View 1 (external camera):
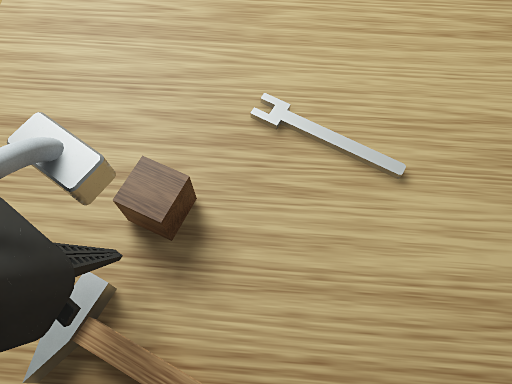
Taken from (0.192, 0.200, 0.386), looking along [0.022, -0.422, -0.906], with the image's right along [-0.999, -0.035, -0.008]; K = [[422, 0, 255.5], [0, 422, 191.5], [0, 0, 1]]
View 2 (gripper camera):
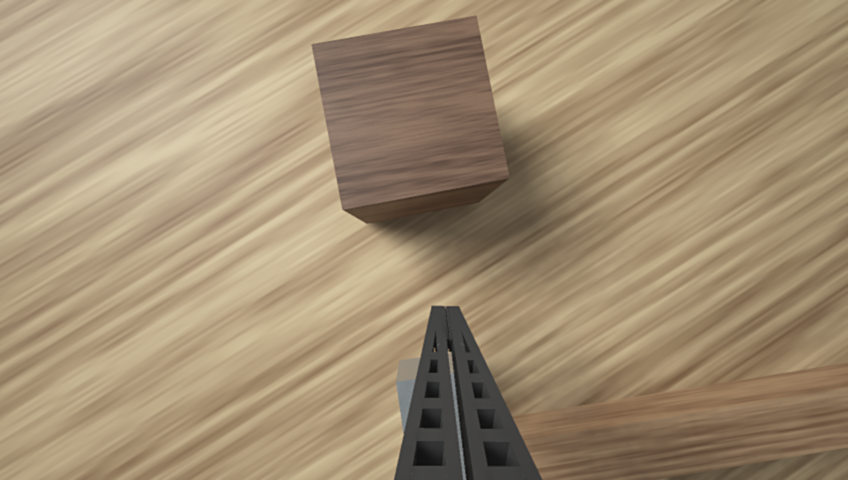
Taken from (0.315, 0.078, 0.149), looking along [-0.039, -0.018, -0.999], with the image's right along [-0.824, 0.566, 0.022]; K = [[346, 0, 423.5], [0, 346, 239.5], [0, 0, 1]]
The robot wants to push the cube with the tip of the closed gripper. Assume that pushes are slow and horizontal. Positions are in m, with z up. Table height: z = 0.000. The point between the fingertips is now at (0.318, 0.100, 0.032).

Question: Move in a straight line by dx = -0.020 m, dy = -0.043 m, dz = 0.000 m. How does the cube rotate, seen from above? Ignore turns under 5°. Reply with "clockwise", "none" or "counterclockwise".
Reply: none

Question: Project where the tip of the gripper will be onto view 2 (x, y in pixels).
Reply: (420, 174)

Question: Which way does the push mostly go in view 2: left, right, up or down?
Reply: up

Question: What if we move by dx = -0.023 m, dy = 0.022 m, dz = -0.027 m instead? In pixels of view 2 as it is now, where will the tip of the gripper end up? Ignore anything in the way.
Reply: (514, 314)

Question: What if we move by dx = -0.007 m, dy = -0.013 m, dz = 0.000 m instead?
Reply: (440, 268)

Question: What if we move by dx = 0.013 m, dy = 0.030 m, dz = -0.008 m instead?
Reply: (461, 397)

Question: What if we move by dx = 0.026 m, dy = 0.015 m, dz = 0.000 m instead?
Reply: (407, 394)

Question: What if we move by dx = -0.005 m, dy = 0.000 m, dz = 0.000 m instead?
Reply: (456, 303)
